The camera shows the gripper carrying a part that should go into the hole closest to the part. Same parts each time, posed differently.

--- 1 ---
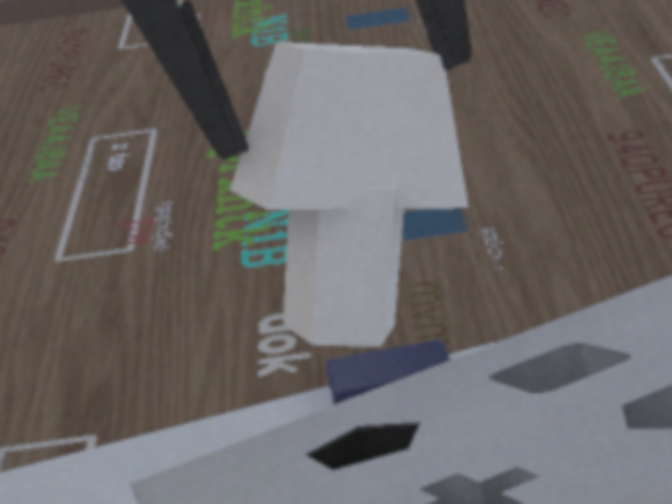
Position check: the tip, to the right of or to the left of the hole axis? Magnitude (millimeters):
right, 1 mm
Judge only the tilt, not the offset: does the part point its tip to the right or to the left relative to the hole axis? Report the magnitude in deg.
left, 19°
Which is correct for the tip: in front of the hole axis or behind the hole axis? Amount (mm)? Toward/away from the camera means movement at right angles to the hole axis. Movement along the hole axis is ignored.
in front, 2 mm
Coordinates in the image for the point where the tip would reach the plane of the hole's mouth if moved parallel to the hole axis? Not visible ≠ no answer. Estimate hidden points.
(371, 446)
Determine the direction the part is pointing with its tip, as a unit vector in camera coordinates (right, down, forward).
[-0.08, 0.92, 0.39]

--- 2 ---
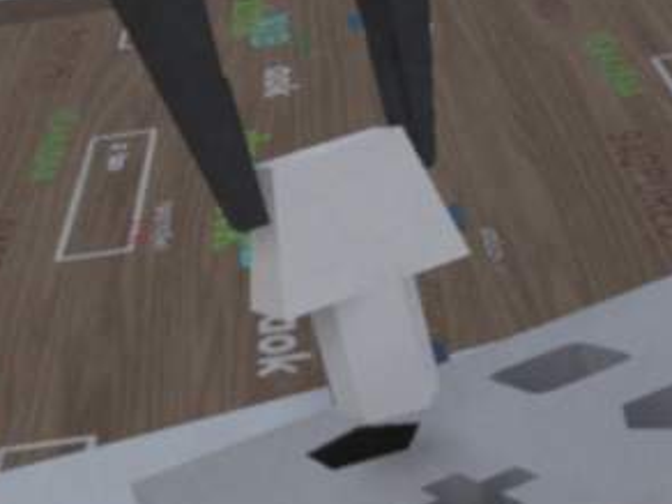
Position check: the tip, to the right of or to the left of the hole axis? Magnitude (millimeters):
right, 6 mm
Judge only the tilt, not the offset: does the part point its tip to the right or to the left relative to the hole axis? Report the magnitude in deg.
0°
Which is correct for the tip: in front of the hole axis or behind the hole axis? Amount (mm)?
behind, 3 mm
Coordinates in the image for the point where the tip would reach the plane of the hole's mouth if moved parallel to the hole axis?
(398, 429)
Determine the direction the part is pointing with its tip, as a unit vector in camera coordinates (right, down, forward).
[0.25, 0.89, 0.38]

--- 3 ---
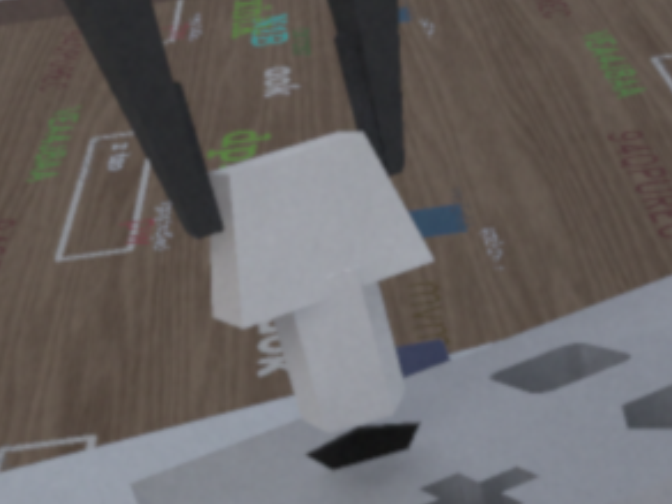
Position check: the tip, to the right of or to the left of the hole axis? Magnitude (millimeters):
0 mm
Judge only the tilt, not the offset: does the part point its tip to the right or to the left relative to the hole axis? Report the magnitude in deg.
0°
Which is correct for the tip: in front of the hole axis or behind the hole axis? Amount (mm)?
0 mm
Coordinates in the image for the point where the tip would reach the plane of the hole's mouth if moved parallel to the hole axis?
(365, 444)
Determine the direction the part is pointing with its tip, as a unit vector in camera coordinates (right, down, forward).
[0.25, 0.89, 0.38]

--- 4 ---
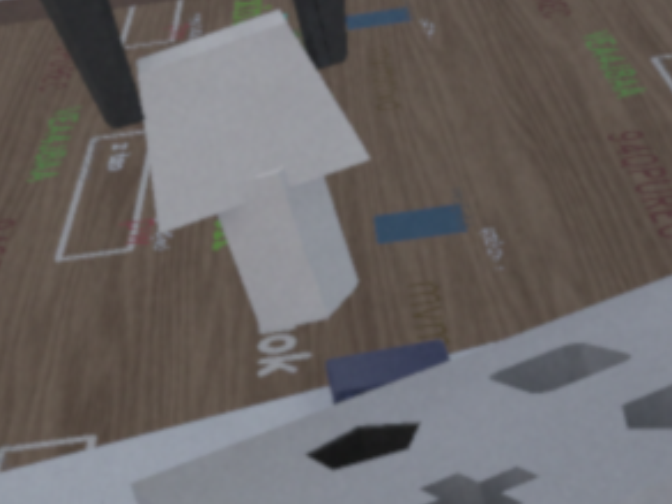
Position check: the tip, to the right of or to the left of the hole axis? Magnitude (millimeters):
left, 3 mm
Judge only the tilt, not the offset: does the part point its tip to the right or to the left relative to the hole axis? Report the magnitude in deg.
right, 4°
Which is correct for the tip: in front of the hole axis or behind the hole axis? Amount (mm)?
behind, 2 mm
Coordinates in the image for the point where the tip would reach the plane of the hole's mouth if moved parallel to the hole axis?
(343, 444)
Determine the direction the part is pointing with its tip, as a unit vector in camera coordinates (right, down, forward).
[0.29, 0.80, 0.53]
